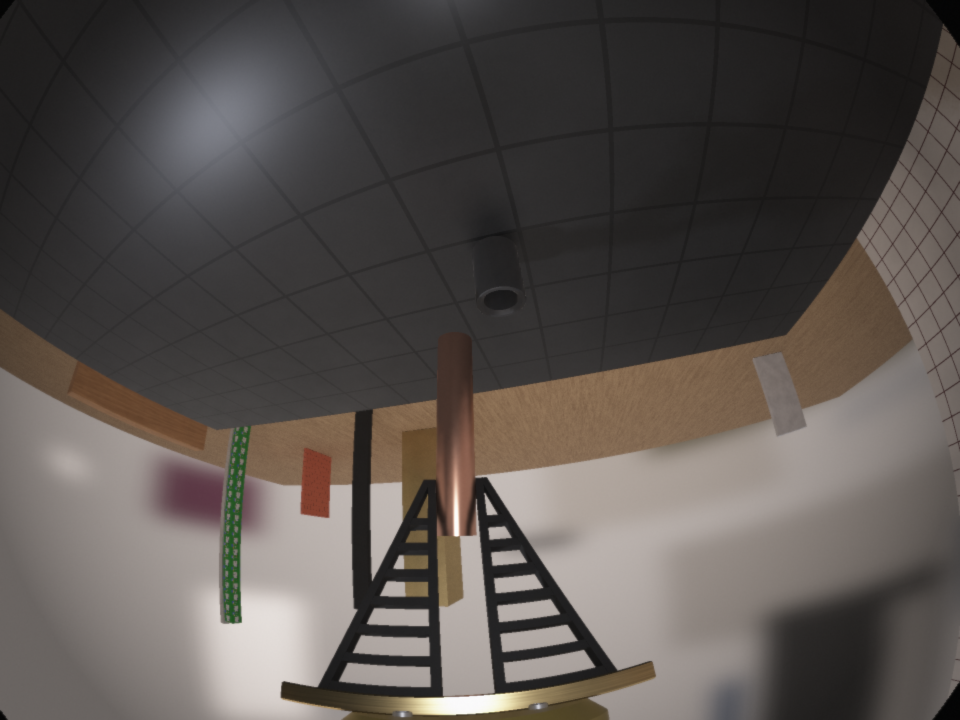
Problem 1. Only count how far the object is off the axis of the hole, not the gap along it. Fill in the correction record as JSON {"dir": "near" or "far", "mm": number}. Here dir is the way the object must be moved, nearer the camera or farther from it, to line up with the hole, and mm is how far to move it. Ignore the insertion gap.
{"dir": "near", "mm": 3.9}
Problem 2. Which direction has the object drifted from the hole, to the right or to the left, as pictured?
It has drifted to the left.
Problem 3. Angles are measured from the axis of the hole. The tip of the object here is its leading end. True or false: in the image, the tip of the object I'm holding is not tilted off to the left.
True
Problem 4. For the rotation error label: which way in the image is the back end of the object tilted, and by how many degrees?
Left, 2.2°
